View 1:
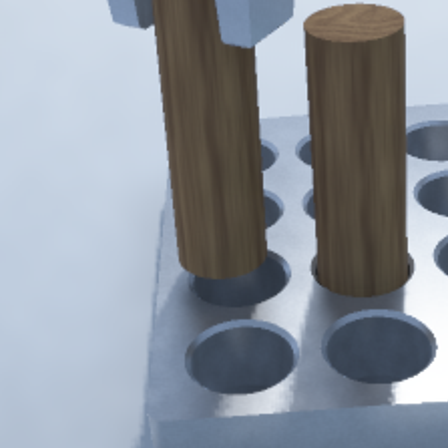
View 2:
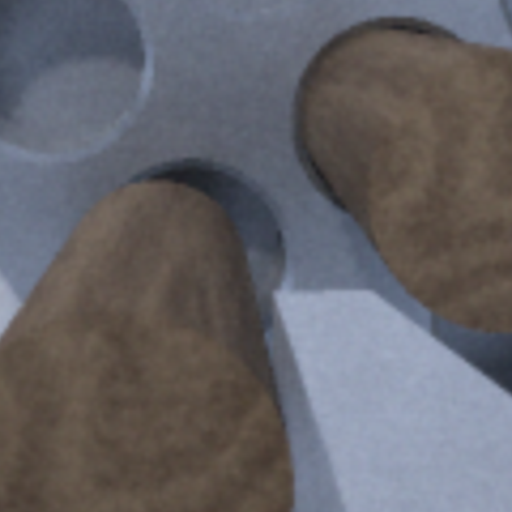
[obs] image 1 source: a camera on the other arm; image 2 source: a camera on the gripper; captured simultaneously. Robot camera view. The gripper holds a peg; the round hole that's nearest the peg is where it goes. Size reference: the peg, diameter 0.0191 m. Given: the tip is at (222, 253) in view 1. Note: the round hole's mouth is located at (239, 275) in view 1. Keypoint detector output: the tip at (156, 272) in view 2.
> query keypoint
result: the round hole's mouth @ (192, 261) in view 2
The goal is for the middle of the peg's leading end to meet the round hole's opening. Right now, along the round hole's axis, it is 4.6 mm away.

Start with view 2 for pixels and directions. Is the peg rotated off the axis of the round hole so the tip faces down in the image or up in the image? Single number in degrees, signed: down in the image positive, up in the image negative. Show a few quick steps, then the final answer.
Tip at (156, 272)
50 mm back along its center line: (134, 387)
If it were straight, that would be at (134, 412)
The difference has a component of 25.3 px up in the image
At about 14.21 px/mm, that's 25.3 / 14.21 = 1.8 mm
Its rear end leans asin(1.8 / 50) = 2° that way, so its tip points down in the image
Answer: +2
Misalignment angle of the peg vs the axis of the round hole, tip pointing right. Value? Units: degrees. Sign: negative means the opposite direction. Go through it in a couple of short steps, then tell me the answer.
Tip at (156, 272)
50 mm back along its center line: (134, 387)
If it were straight, that would be at (134, 412)
The difference has a component of 0.2 px right
At about 14.54 px/mm, that's 0.2 / 14.54 = 0.0 mm
Its rear end leans asin(0.0 / 50) = 0° that way
Answer: 0
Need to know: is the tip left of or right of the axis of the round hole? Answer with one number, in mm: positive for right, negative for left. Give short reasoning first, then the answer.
Tip at (156, 272), round hole at (192, 261)
Gap along the axis ≈ 4.6 mm
Pushed straight in, it lands at (157, 263)
Its miss has a component of 34.5 px left
Scale that way ≈ 9.33 px/mm
Offset = 34.5 / 9.33 = 3.7 mm
Answer: -3.7
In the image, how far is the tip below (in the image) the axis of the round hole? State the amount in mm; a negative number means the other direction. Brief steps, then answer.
Tip at (156, 272), round hole at (192, 261)
Gap along the axis ≈ 4.6 mm
Pushed straight in, it lands at (157, 263)
Its miss has a component of 2.2 px down in the image
Scale that way ≈ 9.2 px/mm
Offset = 2.2 / 9.2 = 0.2 mm
Answer: +0.2
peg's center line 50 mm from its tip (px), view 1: (204, 35)
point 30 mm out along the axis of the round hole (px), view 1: (227, 153)
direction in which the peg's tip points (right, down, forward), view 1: [0.06, 0.89, 0.44]
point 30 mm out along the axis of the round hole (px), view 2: (190, 326)
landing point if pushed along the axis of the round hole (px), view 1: (224, 271)
